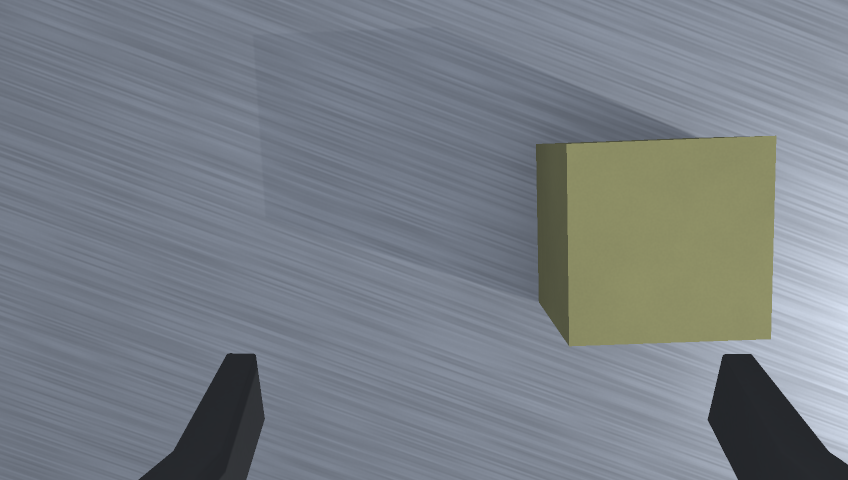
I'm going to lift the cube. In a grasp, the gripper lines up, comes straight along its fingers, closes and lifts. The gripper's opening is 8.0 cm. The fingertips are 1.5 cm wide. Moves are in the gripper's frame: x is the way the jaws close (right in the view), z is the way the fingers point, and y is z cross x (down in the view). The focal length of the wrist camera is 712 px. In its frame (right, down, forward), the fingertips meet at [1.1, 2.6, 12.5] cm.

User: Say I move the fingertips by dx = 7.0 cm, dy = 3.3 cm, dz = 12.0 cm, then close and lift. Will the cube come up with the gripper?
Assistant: Yes

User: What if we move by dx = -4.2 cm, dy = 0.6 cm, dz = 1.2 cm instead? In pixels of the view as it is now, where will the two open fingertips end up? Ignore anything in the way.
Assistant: [65, 369] and [473, 370]
